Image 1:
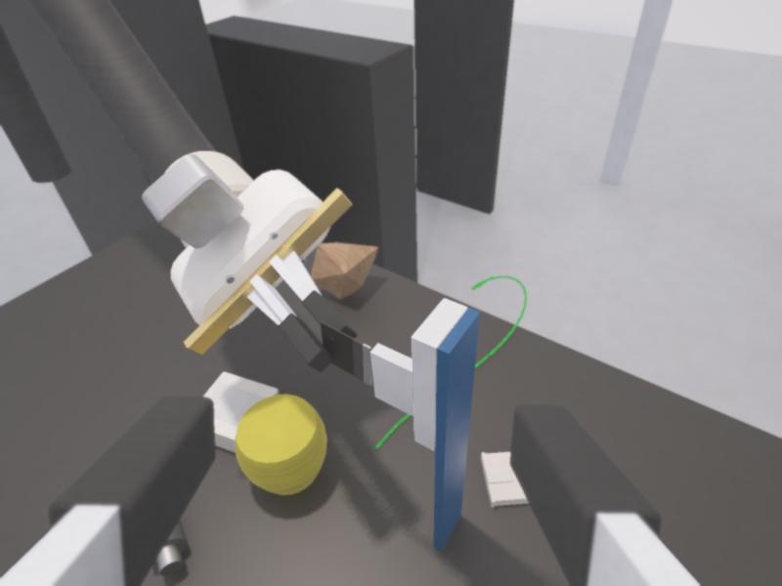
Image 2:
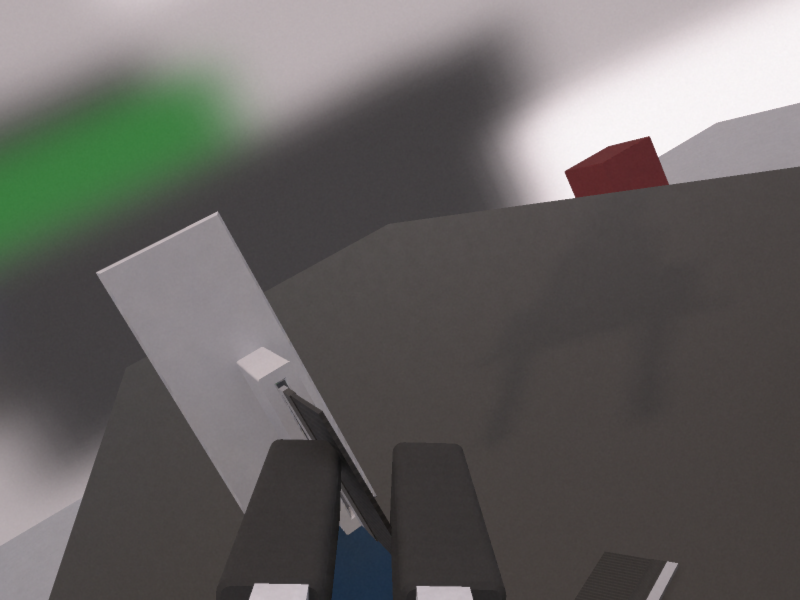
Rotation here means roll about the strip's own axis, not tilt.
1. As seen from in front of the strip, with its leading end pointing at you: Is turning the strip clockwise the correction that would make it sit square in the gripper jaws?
no
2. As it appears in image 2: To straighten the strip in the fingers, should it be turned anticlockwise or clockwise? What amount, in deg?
clockwise, 33 deg
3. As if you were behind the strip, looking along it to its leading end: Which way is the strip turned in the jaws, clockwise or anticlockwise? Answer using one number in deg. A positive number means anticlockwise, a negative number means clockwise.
33
